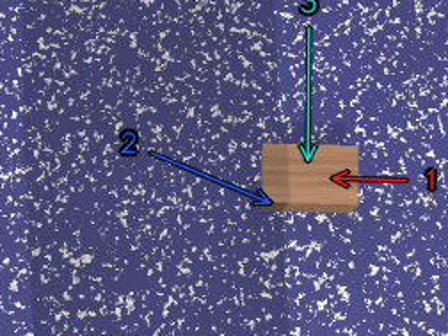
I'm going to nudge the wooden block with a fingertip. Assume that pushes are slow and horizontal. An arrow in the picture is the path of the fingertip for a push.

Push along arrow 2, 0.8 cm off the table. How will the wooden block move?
It slides, and turns counterclockwise by about 20° (seen from above).

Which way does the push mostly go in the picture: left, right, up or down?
right

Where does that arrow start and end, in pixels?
From (150, 152) to (269, 202)
